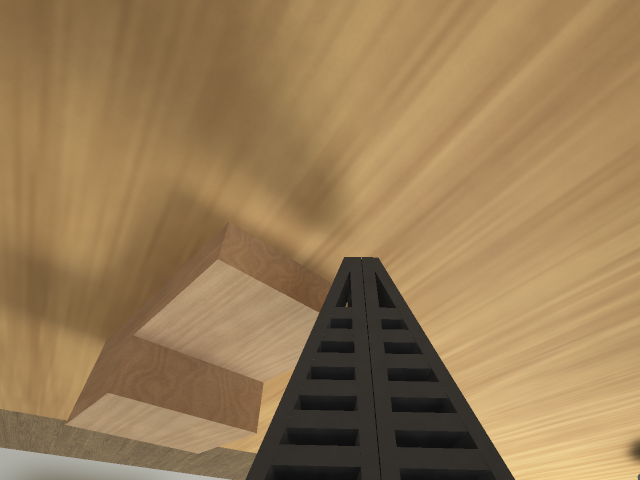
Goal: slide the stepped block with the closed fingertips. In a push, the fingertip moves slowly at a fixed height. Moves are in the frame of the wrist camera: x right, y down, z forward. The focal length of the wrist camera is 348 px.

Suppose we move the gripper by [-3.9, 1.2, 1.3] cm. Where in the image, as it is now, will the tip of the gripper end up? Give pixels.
[239, 303]

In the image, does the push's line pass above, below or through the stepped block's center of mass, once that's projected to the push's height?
Above it

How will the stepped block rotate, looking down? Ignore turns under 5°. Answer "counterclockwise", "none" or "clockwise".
counterclockwise
